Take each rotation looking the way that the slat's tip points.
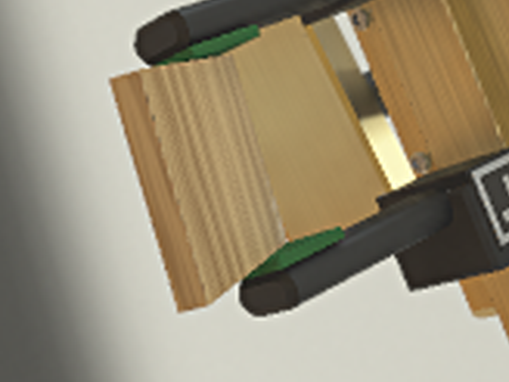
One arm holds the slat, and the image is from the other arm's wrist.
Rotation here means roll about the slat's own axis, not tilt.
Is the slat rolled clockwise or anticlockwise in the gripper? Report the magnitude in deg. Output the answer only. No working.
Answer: 6° anticlockwise
